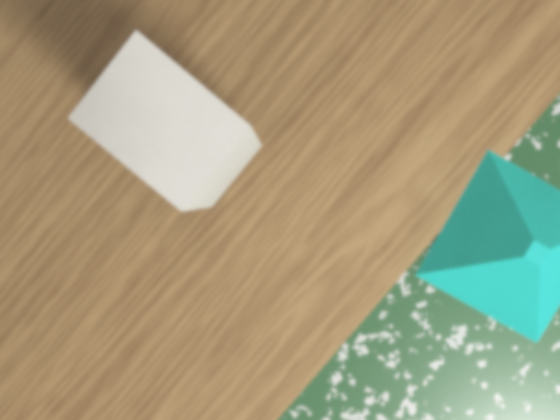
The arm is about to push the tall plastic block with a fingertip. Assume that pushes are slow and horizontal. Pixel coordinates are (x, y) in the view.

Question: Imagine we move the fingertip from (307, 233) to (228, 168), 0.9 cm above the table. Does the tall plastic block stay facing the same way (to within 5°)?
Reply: Yes.
